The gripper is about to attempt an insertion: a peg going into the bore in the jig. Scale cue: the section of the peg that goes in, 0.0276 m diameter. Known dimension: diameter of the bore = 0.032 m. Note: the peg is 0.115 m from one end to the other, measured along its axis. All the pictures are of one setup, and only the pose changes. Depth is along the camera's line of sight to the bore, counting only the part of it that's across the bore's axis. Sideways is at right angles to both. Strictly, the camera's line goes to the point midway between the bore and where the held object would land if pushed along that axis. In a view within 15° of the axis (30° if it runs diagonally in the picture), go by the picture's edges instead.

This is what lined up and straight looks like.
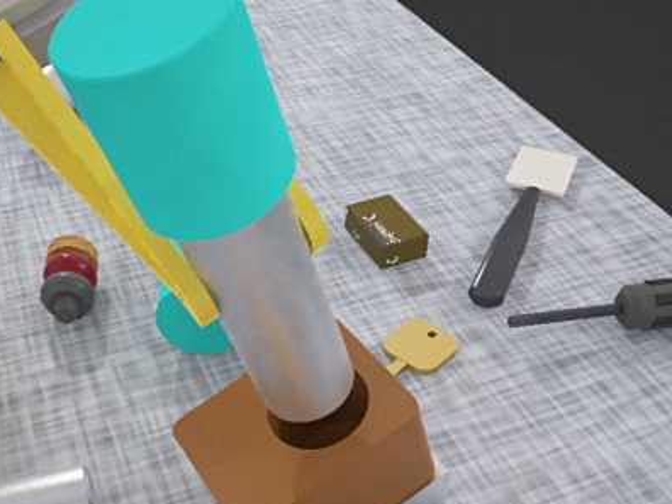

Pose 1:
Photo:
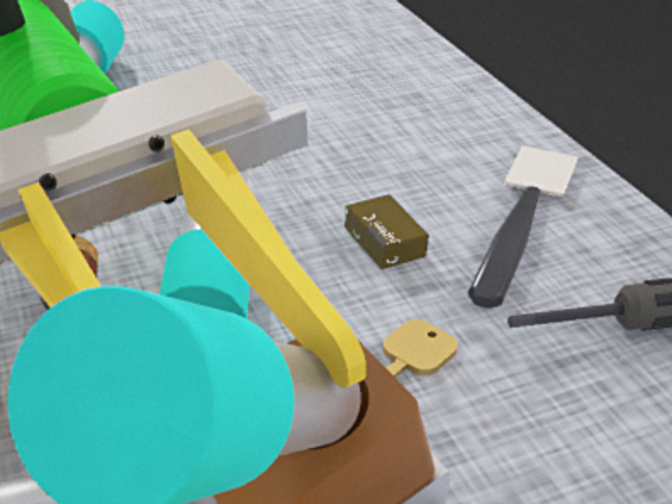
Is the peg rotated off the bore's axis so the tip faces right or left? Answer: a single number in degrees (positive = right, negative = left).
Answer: 15

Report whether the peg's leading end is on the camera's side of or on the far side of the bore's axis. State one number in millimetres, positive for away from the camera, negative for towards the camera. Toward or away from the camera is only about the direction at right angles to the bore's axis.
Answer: -5

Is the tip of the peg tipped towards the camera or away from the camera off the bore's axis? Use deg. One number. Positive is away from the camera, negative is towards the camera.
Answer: 31

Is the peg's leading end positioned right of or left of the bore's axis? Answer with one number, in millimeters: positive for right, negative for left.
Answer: 0

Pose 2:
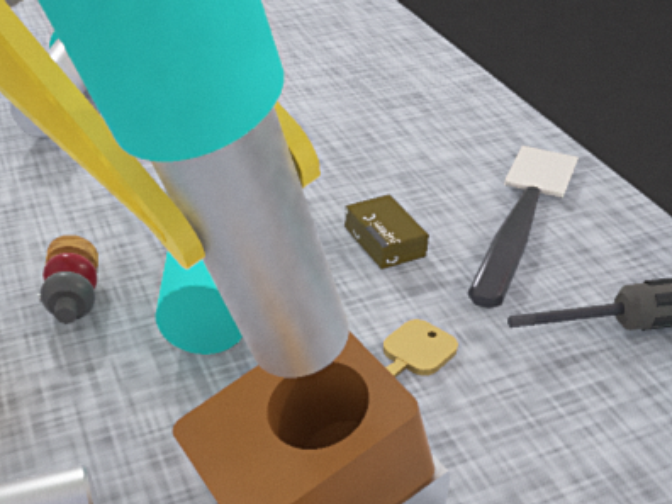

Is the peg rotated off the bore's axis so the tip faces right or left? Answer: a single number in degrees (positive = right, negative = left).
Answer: 0

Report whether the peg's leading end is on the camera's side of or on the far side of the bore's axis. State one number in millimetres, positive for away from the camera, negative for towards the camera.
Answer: 1

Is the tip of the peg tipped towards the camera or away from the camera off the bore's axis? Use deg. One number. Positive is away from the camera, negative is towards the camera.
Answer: 0

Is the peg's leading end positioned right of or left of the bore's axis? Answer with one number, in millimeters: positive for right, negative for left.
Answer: 3

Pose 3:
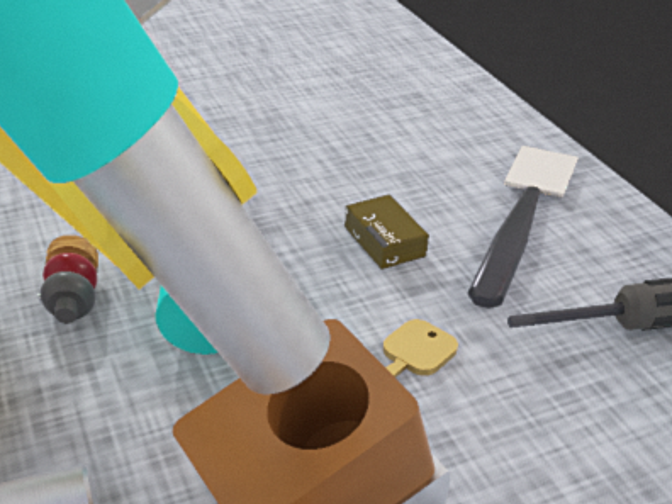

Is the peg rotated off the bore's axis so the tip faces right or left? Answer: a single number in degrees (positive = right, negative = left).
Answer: 10

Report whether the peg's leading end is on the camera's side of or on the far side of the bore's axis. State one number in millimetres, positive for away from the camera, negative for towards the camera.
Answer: 1

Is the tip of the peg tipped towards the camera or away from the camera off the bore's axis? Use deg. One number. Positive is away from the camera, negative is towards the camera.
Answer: -14

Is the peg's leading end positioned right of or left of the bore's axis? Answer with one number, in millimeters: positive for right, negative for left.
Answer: -2

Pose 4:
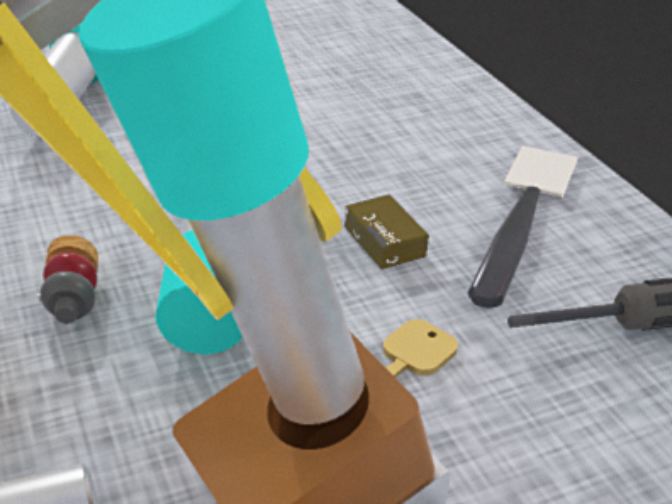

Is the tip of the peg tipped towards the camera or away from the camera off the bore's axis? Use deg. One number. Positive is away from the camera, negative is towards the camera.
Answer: -6

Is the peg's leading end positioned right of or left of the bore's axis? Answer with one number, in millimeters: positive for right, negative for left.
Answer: 2

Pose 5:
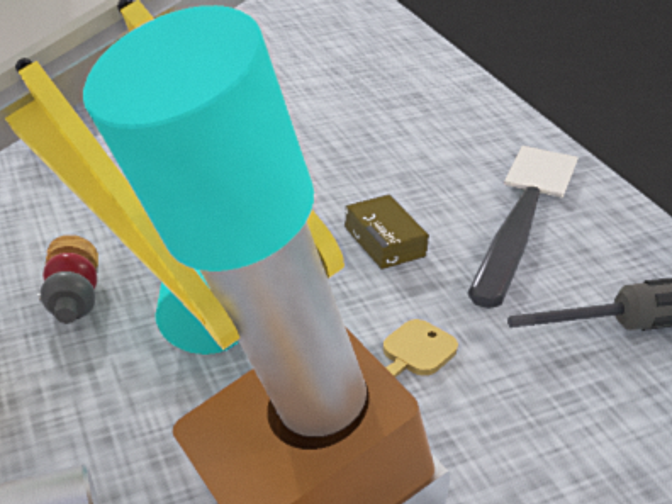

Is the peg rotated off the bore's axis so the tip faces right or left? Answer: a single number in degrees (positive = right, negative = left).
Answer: 0

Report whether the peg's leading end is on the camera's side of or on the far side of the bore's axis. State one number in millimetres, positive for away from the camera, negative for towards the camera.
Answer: 1

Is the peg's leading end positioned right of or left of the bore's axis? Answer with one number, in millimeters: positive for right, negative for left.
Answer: 2

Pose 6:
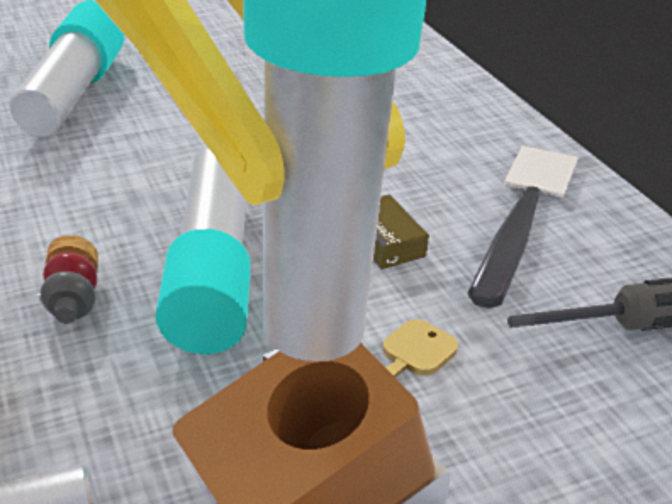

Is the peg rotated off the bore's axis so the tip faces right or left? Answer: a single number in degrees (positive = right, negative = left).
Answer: -20

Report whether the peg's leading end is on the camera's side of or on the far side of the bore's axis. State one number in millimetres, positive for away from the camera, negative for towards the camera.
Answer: 1

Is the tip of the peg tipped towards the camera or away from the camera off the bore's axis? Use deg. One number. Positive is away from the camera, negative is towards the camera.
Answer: -5

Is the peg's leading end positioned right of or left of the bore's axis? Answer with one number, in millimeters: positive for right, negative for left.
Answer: 7

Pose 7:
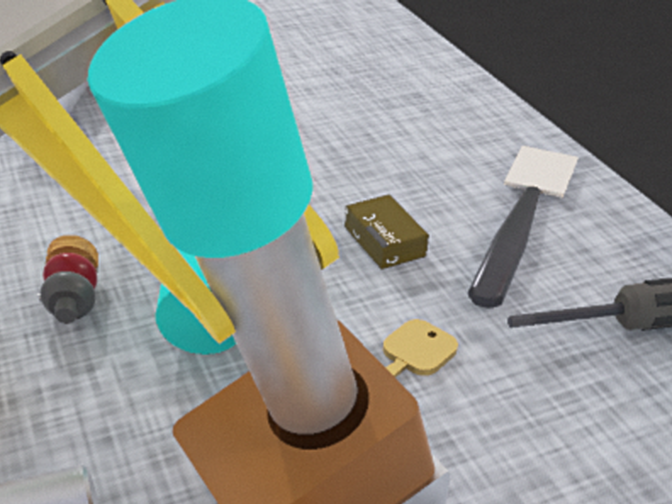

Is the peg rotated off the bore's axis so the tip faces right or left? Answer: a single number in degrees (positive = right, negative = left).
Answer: -2

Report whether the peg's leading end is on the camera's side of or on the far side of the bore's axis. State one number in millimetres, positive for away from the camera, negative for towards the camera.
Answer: 2

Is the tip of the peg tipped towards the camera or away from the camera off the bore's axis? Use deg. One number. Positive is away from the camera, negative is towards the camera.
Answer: -1

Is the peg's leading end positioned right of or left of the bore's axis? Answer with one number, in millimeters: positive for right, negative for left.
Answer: 0
